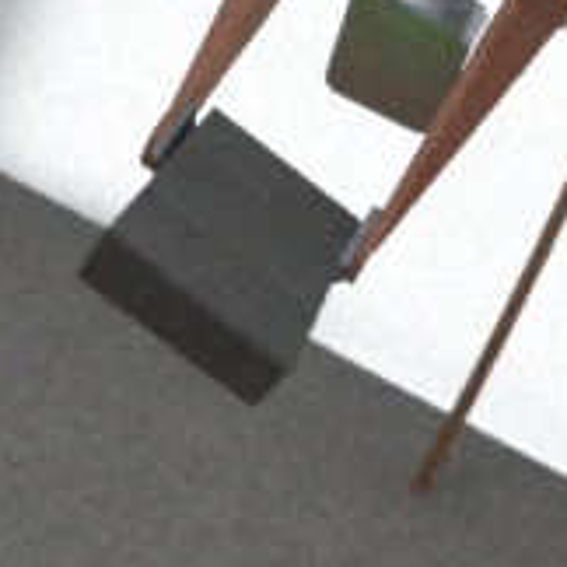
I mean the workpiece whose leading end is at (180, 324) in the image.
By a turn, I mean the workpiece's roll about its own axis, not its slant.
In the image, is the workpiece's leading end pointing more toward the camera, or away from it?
toward
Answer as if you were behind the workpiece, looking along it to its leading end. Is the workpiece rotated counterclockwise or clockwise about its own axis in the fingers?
counterclockwise
